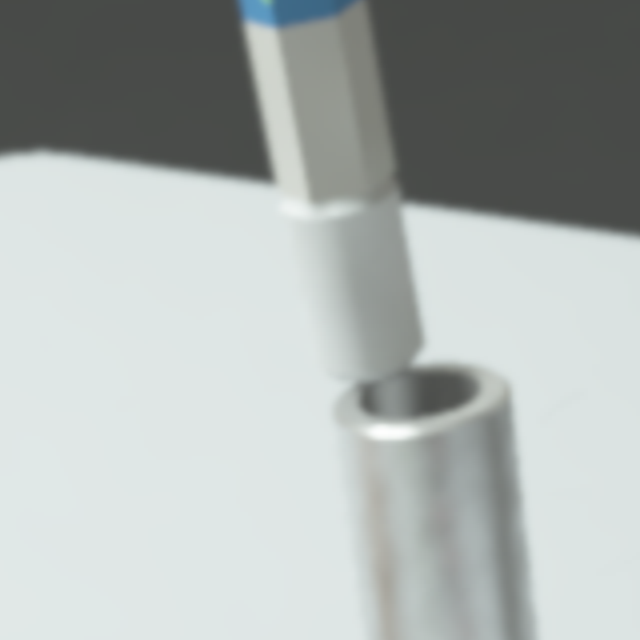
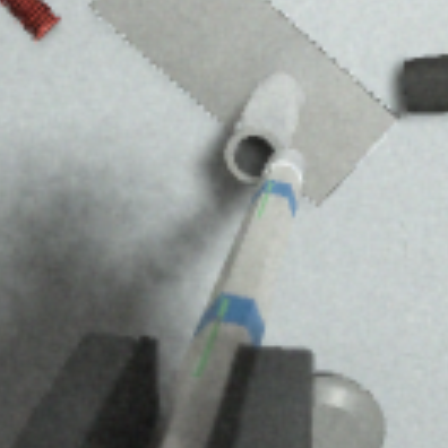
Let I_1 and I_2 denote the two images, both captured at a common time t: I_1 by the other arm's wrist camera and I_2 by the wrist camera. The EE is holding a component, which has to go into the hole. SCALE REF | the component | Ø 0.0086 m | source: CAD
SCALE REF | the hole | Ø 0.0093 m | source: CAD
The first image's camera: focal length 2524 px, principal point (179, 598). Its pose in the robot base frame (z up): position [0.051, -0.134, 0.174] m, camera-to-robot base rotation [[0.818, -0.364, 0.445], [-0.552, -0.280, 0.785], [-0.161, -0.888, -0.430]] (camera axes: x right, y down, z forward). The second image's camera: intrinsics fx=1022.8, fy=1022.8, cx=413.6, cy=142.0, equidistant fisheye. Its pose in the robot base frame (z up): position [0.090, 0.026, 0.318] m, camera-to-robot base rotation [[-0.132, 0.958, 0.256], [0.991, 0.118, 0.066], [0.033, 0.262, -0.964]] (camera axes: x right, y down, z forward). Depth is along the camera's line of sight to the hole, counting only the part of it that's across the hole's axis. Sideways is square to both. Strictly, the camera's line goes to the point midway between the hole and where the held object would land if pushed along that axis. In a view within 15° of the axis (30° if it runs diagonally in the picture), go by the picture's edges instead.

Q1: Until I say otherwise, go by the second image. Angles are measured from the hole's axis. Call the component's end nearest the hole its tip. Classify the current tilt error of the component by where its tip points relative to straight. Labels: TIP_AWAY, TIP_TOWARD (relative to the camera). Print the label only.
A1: TIP_AWAY

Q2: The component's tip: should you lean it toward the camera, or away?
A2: toward

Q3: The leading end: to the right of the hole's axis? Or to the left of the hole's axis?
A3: right
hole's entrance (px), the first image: (420, 394)
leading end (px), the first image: (371, 363)
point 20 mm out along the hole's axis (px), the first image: (386, 131)
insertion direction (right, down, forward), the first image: [0.16, 0.89, 0.43]
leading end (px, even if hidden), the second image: (287, 166)
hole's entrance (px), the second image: (254, 156)
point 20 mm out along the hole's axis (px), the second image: (242, 183)
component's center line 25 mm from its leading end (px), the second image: (276, 196)
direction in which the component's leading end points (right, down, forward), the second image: [-0.04, -0.21, 0.98]
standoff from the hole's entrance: 0 mm
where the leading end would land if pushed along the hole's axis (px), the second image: (287, 166)
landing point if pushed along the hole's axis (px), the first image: (372, 367)

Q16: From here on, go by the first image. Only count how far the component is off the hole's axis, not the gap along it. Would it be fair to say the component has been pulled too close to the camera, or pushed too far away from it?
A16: pushed
